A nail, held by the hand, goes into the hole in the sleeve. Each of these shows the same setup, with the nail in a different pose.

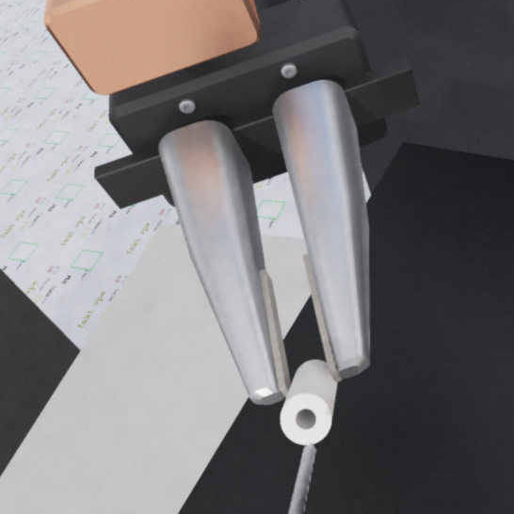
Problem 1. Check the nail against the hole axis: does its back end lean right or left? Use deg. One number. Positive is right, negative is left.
0
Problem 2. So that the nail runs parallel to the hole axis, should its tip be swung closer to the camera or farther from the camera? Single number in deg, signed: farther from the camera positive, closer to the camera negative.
0
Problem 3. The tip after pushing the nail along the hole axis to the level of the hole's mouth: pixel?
(314, 428)

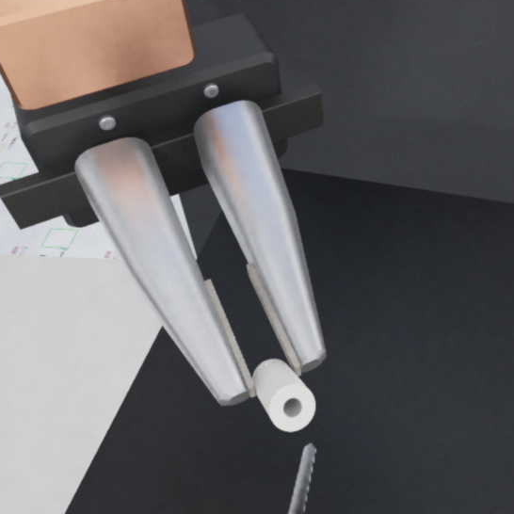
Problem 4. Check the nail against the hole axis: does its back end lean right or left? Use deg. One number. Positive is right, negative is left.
-18
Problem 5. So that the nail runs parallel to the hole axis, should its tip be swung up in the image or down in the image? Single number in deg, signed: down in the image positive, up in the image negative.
2
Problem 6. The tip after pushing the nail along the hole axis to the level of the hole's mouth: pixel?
(288, 410)
